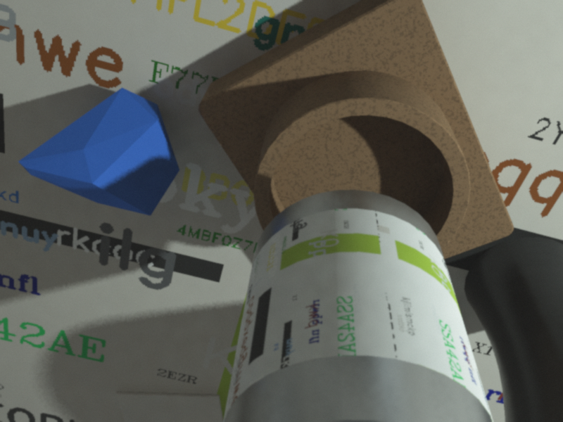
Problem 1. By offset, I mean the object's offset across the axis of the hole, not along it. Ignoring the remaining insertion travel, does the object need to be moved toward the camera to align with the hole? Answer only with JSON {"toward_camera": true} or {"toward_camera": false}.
{"toward_camera": true}

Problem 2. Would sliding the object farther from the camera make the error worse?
Yes

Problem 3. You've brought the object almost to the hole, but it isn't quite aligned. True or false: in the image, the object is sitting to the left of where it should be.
True
